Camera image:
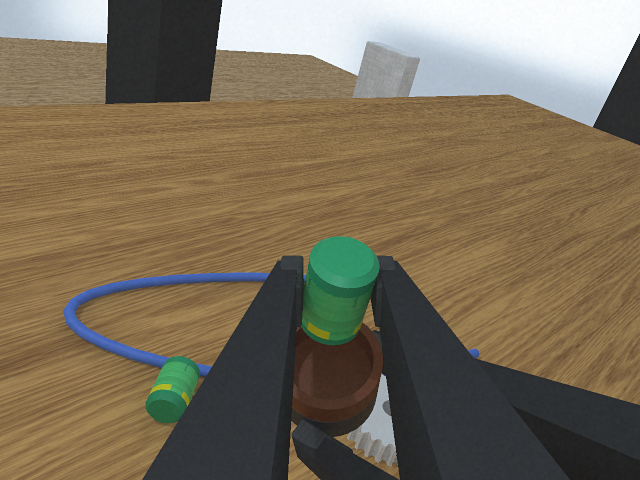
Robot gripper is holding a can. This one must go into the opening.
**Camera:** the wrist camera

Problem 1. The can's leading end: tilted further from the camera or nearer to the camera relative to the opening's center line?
Nearer
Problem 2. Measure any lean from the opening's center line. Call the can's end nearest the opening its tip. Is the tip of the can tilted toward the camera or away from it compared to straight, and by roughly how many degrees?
Toward the camera, 6.1°
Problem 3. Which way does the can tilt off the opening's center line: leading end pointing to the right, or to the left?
Left
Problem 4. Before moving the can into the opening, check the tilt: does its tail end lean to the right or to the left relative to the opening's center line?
Right
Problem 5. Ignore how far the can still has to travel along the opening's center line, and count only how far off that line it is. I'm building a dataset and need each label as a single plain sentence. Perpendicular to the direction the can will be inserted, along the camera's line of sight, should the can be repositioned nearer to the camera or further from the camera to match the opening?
It should be repositioned nearer to the camera.
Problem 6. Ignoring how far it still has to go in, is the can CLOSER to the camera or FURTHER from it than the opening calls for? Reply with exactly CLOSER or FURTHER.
FURTHER
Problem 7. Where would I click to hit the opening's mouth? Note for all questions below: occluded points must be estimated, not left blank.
x=329, y=357
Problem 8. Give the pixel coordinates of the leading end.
x=329, y=322
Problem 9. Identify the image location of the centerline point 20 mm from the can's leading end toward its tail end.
x=339, y=282
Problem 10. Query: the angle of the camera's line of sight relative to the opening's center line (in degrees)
27.3
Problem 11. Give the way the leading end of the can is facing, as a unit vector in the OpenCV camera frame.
[-0.14, 0.71, 0.69]
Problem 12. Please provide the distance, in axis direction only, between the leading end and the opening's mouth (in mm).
5.2
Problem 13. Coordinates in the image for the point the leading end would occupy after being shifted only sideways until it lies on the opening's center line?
x=329, y=349
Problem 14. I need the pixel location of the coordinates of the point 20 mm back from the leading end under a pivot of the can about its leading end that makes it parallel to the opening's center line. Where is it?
x=330, y=287
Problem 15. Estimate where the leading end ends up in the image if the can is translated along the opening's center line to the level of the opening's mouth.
x=328, y=330
